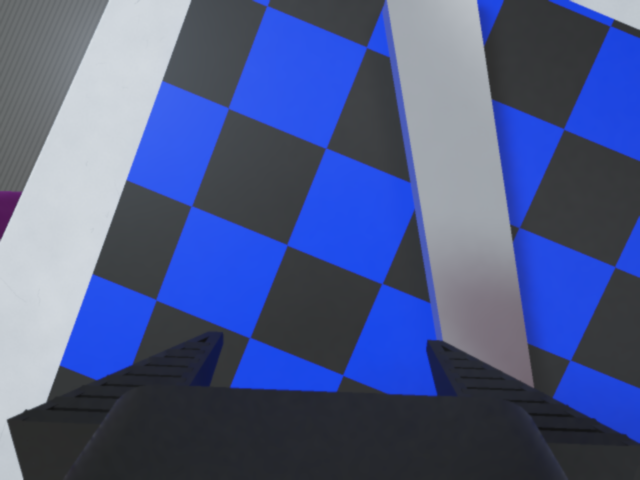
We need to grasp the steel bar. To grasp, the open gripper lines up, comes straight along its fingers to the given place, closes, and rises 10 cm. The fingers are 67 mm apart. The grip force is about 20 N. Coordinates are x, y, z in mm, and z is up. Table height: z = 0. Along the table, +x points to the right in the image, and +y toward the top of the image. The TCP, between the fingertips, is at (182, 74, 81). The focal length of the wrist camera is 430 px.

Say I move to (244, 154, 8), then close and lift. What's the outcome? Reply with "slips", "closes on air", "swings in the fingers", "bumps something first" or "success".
swings in the fingers

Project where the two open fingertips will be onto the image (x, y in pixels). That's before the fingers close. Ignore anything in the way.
(385, 127) and (526, 131)
